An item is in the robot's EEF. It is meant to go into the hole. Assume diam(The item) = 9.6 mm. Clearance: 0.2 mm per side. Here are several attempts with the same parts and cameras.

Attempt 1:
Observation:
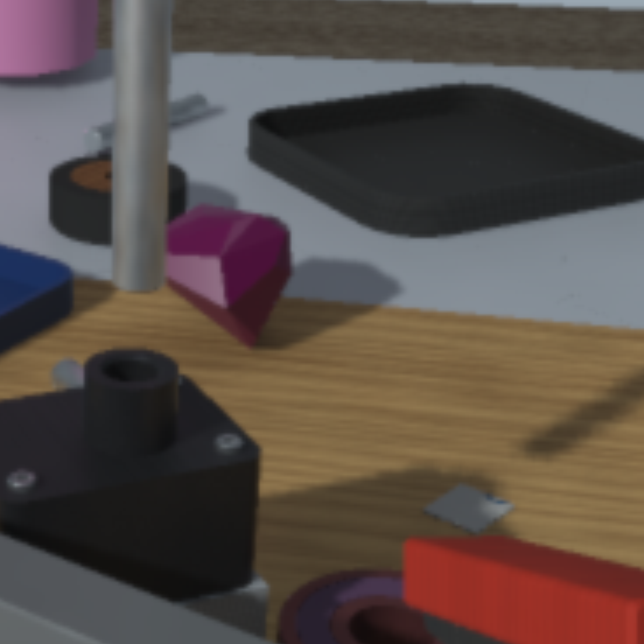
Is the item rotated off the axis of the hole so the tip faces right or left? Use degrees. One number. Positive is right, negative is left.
0
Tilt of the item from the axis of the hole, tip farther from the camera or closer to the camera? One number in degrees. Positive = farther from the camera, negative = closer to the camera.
-1
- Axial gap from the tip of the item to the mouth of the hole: 17 mm

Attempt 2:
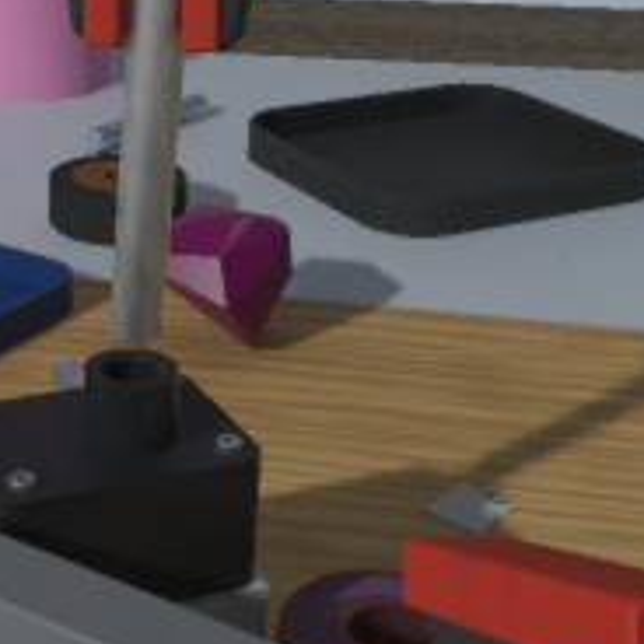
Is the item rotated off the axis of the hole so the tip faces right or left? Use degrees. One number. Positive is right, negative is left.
-2
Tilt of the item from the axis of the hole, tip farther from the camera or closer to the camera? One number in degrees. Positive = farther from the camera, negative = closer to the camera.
+4
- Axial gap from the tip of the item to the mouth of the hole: 6 mm

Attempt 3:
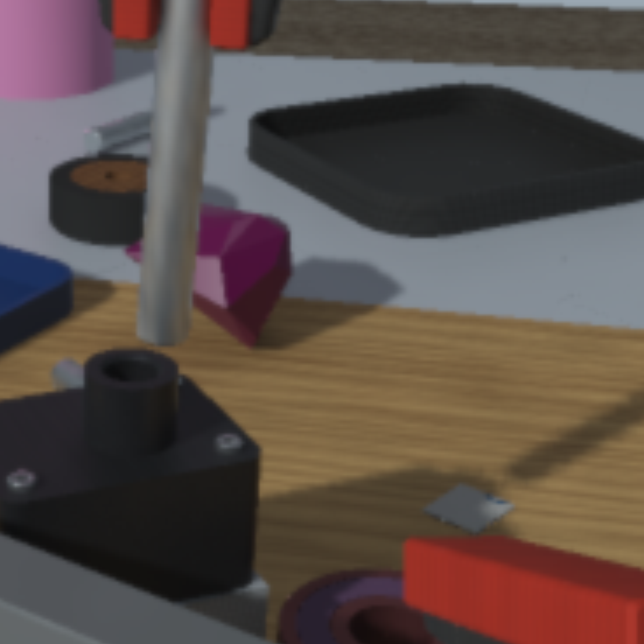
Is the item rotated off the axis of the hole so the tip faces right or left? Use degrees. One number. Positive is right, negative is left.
-2
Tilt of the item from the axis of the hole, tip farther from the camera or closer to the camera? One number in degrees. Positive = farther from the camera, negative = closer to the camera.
+2
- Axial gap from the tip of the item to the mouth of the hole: 7 mm

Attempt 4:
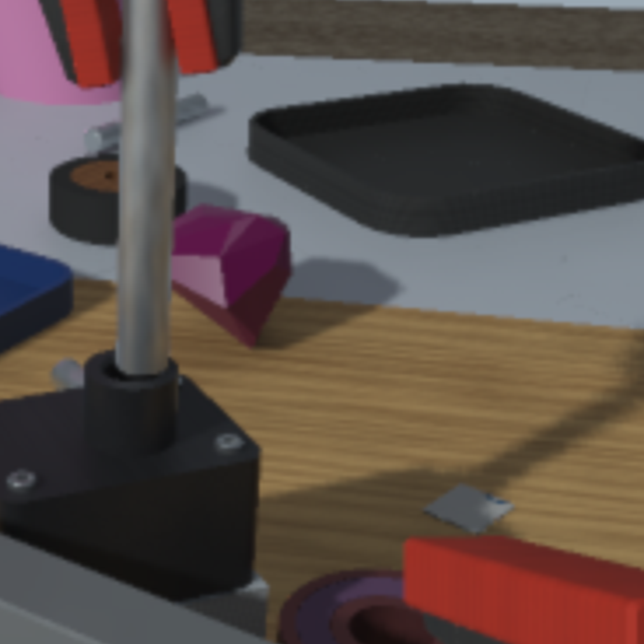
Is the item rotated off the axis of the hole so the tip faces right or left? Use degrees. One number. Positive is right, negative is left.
0
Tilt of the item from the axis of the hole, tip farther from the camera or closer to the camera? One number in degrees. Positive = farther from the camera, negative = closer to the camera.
+1
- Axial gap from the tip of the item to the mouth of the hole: 0 mm

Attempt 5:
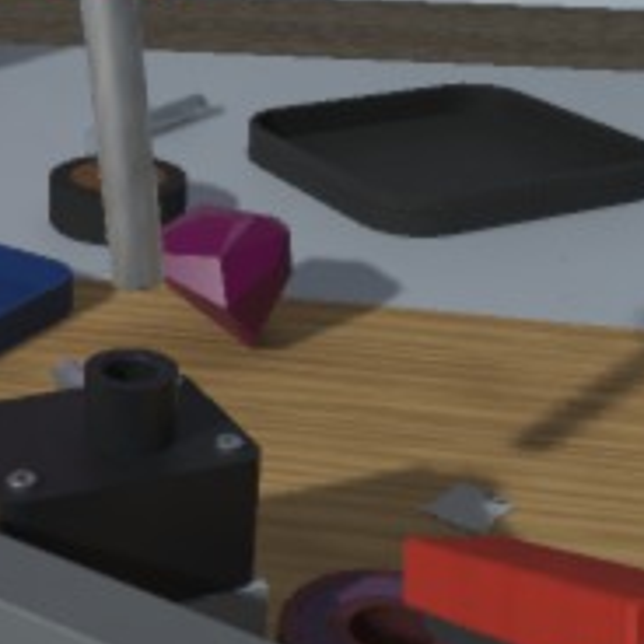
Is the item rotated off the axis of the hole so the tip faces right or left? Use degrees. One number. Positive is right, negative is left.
+7
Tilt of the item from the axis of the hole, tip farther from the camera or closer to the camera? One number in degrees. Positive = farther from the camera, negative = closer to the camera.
-2
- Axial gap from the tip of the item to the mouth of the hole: 16 mm

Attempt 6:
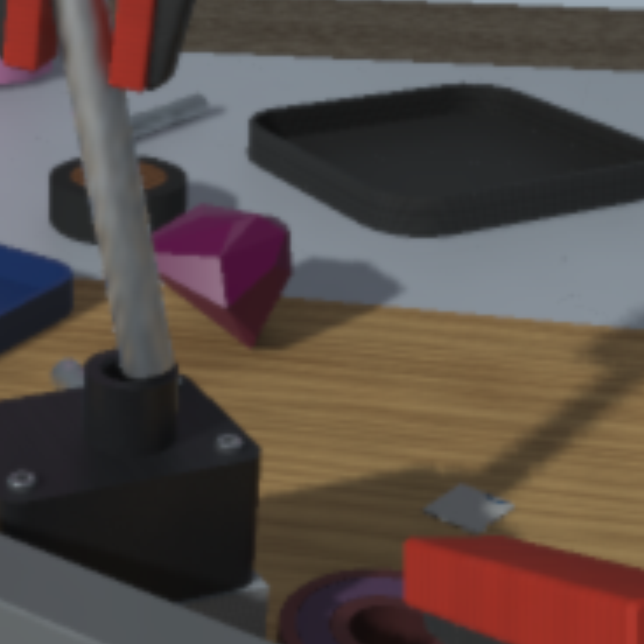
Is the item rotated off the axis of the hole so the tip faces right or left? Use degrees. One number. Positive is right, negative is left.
+11
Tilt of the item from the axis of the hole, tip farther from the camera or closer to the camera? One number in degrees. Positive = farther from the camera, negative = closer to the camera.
-3
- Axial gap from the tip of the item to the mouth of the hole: 1 mm
